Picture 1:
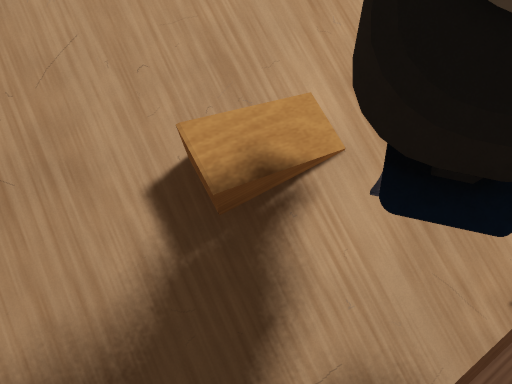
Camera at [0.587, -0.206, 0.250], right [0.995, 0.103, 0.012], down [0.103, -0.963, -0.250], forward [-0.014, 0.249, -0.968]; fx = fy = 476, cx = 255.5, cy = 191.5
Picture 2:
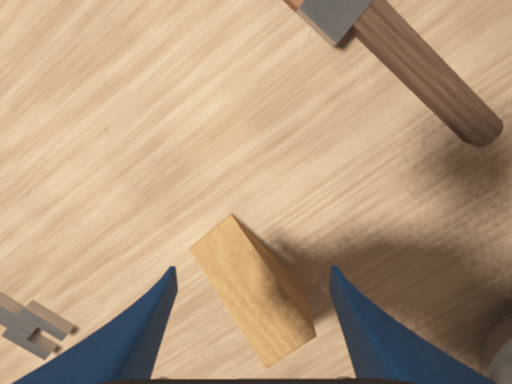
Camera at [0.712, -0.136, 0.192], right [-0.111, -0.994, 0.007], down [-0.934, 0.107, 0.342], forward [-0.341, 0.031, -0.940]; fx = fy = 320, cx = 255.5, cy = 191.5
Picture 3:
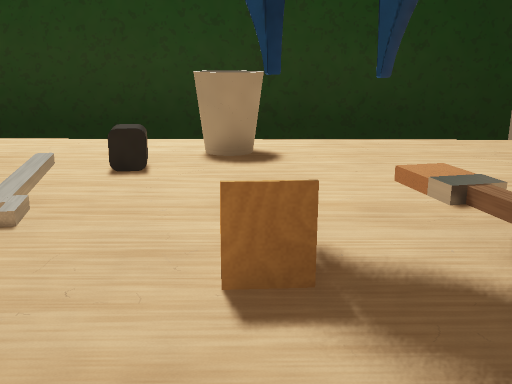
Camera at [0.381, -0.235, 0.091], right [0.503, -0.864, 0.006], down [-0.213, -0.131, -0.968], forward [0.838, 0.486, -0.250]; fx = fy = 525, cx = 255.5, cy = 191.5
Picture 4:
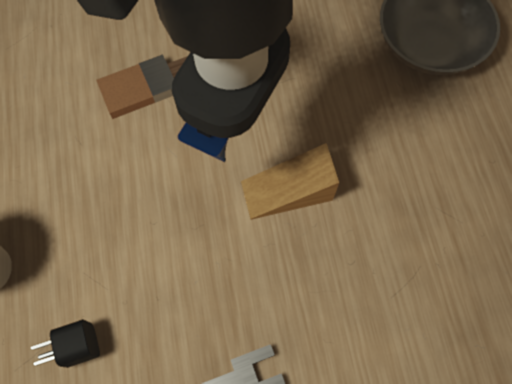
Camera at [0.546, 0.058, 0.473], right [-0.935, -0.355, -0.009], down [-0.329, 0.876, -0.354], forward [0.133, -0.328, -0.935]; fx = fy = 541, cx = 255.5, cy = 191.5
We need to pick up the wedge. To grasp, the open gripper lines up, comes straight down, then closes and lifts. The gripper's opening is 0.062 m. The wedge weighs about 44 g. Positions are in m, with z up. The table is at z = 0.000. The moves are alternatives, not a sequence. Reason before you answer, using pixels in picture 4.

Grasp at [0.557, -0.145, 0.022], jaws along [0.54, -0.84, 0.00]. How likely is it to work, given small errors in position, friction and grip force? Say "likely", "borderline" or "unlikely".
Open fingertips: [319, 137] and [336, 199]
Their height above the table: 0.022 m
Way in: clear.
The fingers overlap it by 0.023 m from their tips.
Width at the pads: 0.038 m
Once gripped, the pads press on it head-on.
Weight: about 44 g
Center of mass: [299, 182], 0.026 m horizontally from the middle of where it's gripped
The pads can hold that.
Answer: likely

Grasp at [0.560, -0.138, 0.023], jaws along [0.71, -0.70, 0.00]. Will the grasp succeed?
Open fingertips: [307, 145] and [338, 203]
Their height above the table: 0.023 m
Way in: clear.
The fingers overlap it by 0.022 m from their tips.
Width at the pads: 0.040 m
Once gripped, the pads press on it about 5° from head-on.
Weight: about 44 g
Center of mass: [299, 182], 0.023 m horizontally from the middle of where it's gripped
The pads can hold that.
Answer: Yes.

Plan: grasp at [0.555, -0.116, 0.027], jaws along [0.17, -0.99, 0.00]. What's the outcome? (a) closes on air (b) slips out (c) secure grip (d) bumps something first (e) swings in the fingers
Open fingertips: [315, 228] and [326, 163]
Their height above the table: 0.027 m
Way in: a finger hits the wedge at [327, 153].
Answer: d

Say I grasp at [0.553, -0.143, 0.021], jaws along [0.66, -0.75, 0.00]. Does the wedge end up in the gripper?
Open fingertips: [317, 143] and [345, 202]
Their height above the table: 0.021 m
Way in: clear.
The fingers overlap it by 0.024 m from their tips.
Width at the pads: 0.038 m
Once gripped, the pads press on it head-on.
Weight: about 44 g
Center of mass: [299, 182], 0.027 m horizontally from the middle of where it's gripped
The pads can hold that.
Answer: Yes.
